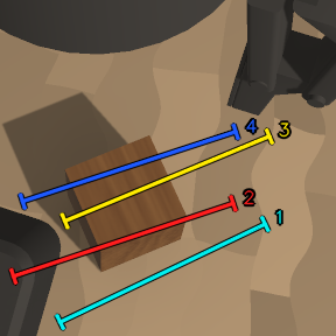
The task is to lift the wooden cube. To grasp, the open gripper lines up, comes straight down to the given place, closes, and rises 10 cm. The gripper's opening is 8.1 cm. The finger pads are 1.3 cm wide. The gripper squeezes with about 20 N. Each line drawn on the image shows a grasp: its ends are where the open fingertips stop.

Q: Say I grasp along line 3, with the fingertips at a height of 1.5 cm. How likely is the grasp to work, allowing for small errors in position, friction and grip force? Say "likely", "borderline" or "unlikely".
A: likely
